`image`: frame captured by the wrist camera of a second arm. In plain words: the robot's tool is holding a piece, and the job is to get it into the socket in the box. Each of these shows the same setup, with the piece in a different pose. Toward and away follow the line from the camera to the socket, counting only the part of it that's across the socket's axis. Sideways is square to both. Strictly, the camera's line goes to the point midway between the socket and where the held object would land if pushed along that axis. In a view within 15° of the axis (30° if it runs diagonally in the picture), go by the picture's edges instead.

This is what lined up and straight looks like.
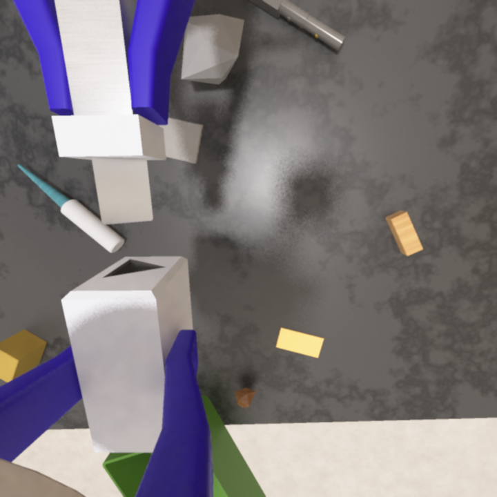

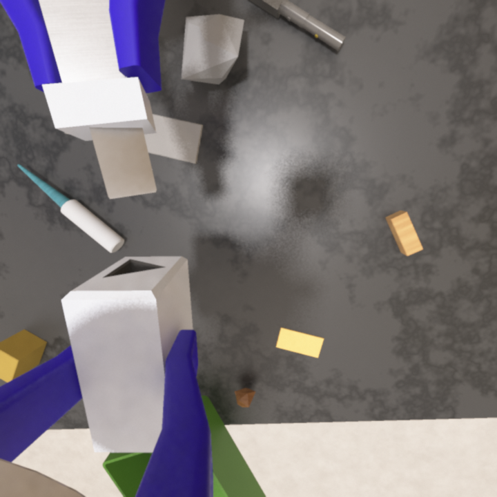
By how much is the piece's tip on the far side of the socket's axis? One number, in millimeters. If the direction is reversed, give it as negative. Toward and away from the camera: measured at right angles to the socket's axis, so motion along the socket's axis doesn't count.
-1.0

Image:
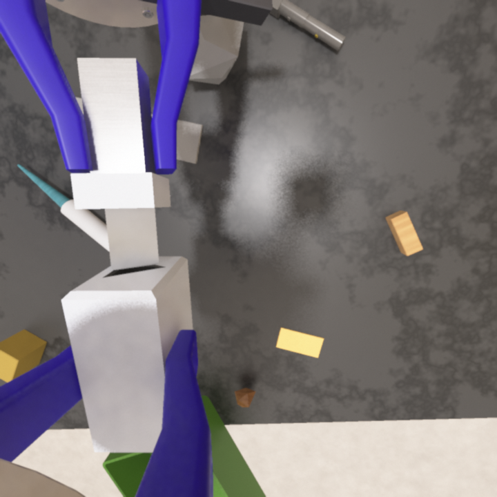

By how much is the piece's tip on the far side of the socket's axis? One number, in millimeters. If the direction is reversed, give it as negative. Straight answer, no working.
0.5

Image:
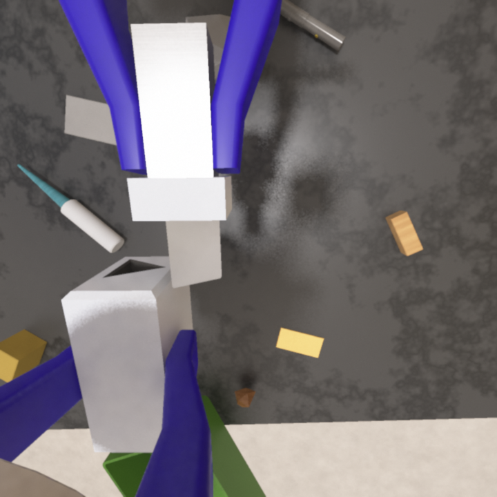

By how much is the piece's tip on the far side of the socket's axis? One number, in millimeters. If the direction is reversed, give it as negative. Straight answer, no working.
-22.8

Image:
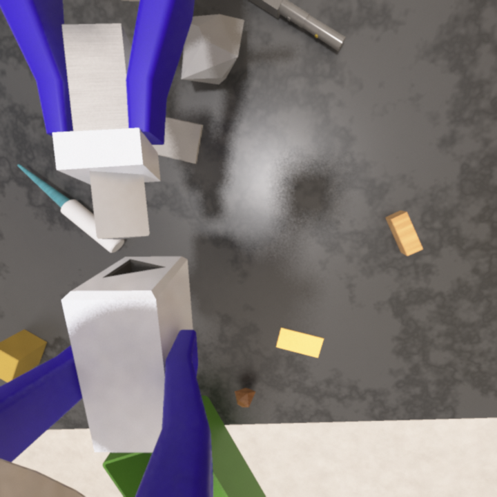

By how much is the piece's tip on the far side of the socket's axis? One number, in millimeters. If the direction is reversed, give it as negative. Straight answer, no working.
-5.1
